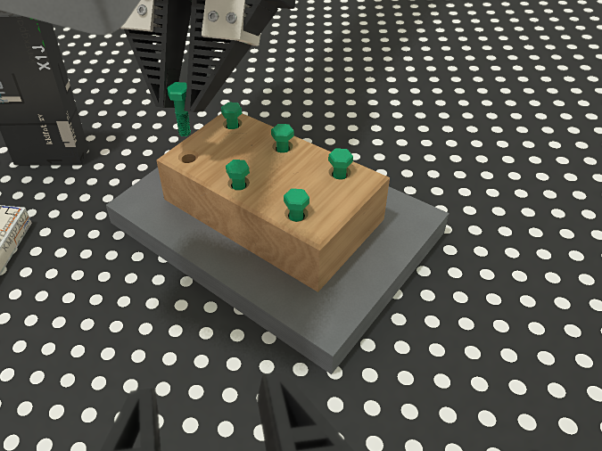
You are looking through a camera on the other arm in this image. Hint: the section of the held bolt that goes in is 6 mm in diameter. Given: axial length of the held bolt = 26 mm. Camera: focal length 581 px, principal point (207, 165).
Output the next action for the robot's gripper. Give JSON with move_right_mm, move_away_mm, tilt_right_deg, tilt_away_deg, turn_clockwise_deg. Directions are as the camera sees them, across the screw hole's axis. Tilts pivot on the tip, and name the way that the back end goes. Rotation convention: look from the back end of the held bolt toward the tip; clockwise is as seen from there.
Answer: {"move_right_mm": 0.0, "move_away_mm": -0.1, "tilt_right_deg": 0, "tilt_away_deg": 0, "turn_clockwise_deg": 0}
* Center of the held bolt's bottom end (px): (184, 133)
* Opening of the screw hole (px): (188, 156)
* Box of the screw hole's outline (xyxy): [181, 151, 195, 161]
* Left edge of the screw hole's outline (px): (181, 157)
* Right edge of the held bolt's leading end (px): (190, 132)
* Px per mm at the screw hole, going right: 2.0
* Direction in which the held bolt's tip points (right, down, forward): [0.09, 0.76, 0.64]
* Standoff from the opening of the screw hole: 14 mm
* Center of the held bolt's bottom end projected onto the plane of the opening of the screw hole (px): (188, 156)
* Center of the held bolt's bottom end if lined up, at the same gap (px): (184, 133)
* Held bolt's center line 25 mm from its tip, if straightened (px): (178, 88)
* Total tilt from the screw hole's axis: 0.3°
